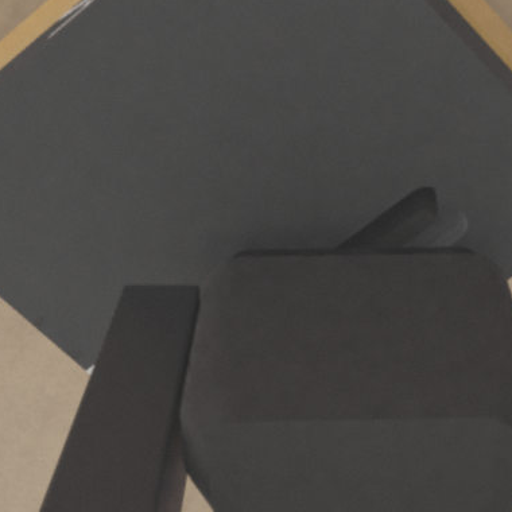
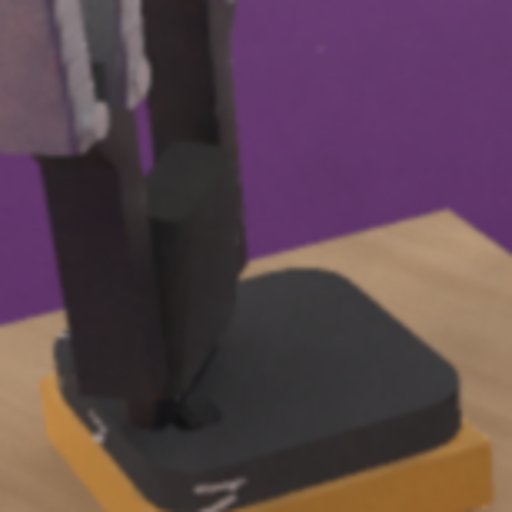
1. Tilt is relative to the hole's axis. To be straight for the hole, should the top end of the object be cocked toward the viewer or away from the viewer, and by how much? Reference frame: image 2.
Away from the viewer, 5°
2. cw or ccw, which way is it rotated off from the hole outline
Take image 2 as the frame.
cw
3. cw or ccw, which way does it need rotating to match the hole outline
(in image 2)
ccw
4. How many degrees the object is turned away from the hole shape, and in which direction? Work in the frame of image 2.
41° clockwise
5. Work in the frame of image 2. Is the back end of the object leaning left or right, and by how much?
Right, 8°
